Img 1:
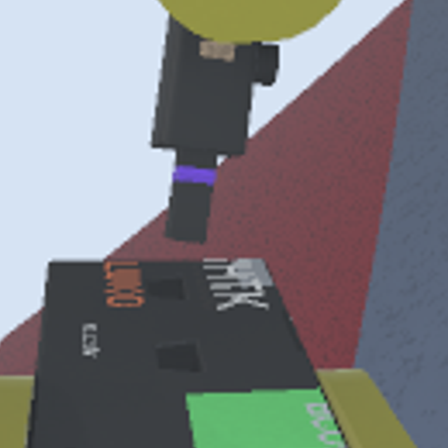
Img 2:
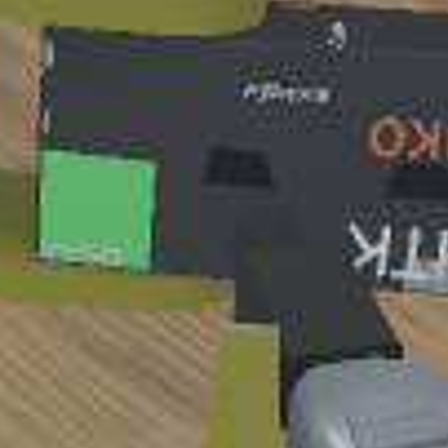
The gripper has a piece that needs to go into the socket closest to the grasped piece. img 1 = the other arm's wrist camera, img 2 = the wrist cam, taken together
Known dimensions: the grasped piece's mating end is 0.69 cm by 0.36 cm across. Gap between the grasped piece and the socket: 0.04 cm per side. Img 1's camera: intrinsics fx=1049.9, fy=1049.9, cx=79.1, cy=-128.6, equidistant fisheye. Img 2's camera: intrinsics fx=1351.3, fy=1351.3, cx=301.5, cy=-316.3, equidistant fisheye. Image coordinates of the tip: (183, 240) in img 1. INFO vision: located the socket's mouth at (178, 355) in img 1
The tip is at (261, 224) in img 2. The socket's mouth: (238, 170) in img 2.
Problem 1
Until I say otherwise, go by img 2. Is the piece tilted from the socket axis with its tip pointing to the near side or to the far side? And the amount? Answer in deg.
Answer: near side, 9°
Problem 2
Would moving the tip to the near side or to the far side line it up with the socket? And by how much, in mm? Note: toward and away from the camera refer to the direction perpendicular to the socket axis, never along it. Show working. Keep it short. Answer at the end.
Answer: Img 2: tip at (261, 224), socket at (238, 170)
Img 1: tip at (183, 240), socket at (178, 355)
Let g be the gap along the axis, d the offset away from img 2's camera, and s the offset to the right in img 2
s ≈ 2.8 mm
In img 2 it looks 5.3 mm out along the axis: 0.4 g + 0.91 d - 0.02 s = 5.3
In img 1 it looks 12.4 mm out along the axis: 0.9 g + 0.04 d + 0.44 s = 12.4
Solving: g = 12.4 mm, d = 0.4 mm
=> near side, 0.4 mm
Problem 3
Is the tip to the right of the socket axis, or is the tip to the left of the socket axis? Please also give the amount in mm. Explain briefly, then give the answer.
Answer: Tip at (261, 224), socket at (238, 170)
Gap along the axis ≈ 12.4 mm
Pushed straight in, it lands at (264, 175)
Its miss has a component of 26.4 px right
Scale that way ≈ 9.27 px/mm
Offset = 26.4 / 9.27 = 2.8 mm
=> right, 2.8 mm
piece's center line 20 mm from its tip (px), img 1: (208, 59)
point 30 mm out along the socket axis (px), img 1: (186, 86)
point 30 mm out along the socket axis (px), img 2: (224, 303)
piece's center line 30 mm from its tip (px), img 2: (358, 422)
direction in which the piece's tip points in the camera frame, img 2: [-0.29, -0.22, 0.93]
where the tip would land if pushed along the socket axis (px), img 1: (179, 344)
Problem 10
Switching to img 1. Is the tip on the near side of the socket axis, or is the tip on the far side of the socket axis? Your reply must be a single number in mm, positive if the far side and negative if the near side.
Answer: +2.9
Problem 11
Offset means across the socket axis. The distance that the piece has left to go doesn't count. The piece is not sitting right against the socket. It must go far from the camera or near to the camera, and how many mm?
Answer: Near to the camera, by 2.9 mm.
